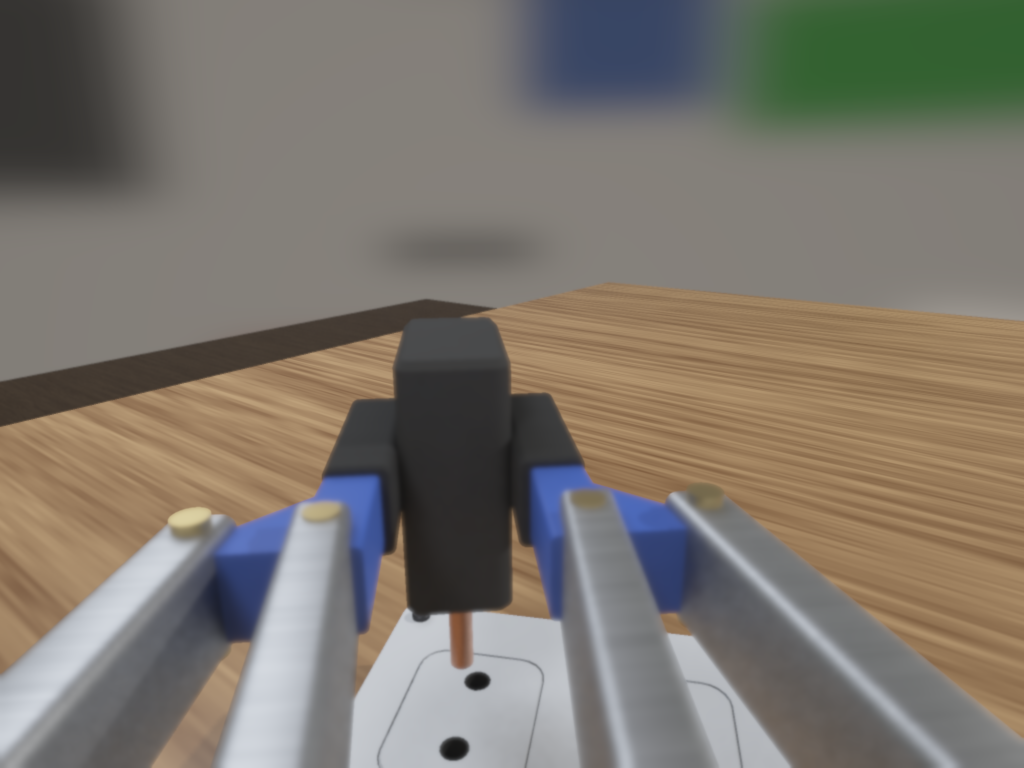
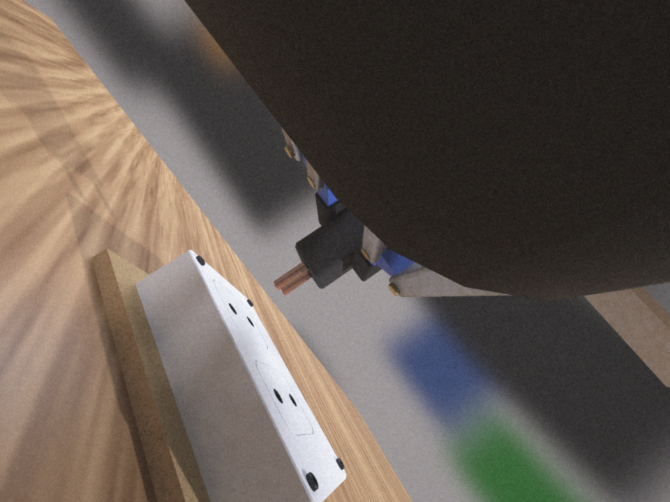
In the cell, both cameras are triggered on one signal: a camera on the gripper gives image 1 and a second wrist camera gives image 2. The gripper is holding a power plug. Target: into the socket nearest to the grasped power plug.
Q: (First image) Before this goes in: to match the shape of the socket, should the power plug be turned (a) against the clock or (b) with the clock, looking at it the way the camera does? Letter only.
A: b

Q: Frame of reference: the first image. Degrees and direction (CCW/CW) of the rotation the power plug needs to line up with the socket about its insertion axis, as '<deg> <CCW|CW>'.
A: 17 CW

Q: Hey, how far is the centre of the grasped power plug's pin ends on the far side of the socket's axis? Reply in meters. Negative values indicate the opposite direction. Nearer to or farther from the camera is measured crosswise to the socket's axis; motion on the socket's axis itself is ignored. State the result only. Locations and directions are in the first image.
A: 0.0010

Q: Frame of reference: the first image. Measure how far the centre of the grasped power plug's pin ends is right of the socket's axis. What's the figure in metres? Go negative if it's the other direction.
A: -0.0006
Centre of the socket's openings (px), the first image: [466, 712]
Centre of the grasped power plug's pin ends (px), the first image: [461, 631]
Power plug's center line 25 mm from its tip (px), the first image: [457, 523]
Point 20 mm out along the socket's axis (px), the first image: [464, 633]
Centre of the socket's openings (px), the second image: [242, 315]
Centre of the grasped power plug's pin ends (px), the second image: [278, 289]
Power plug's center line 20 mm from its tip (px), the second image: [314, 265]
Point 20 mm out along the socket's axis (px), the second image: [279, 290]
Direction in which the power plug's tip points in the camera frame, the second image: [-0.82, 0.56, -0.15]
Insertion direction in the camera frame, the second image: [-0.82, 0.56, -0.15]
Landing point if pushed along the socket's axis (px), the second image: [242, 314]
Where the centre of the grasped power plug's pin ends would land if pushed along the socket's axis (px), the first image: [463, 709]
